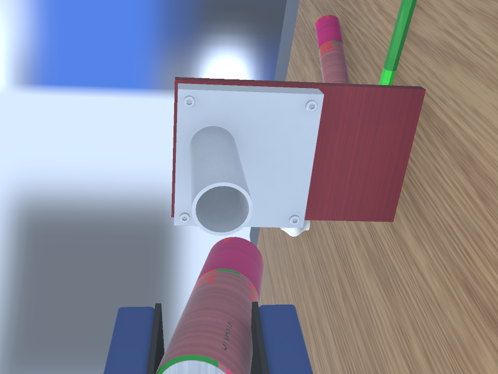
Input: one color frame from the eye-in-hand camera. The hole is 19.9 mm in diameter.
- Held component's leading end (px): [235, 263]
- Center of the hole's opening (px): [222, 209]
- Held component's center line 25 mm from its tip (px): [225, 299]
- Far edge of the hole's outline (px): [226, 232]
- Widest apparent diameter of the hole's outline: 53 px
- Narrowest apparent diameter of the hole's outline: 46 px
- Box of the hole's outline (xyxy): [195, 186, 248, 232]
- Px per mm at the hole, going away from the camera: 2.3
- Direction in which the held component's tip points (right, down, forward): [0.18, -0.16, 0.97]
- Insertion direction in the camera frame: [-0.04, -0.40, 0.92]
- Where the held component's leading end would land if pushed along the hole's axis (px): [228, 220]
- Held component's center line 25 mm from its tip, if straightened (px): [245, 319]
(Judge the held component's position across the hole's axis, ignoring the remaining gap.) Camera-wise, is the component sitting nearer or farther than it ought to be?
farther
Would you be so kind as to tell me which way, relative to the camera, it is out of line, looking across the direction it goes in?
Away from the camera
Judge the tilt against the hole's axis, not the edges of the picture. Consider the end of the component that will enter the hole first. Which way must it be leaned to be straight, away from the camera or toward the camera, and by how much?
Toward the camera, 16°
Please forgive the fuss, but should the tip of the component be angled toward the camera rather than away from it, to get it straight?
Yes
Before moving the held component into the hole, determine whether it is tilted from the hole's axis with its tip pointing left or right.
Right
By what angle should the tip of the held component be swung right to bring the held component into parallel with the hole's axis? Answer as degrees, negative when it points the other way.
-10
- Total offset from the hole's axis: 5 mm
